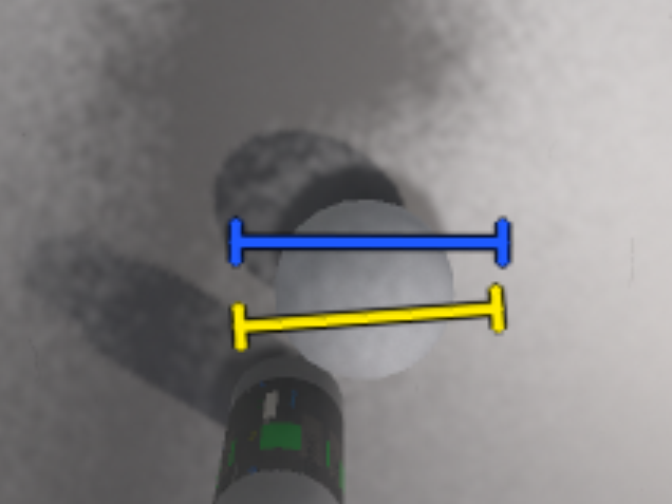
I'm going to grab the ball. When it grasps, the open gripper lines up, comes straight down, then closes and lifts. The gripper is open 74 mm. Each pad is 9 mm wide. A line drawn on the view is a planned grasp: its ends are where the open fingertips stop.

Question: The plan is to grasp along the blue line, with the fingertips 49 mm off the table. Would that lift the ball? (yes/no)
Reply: no
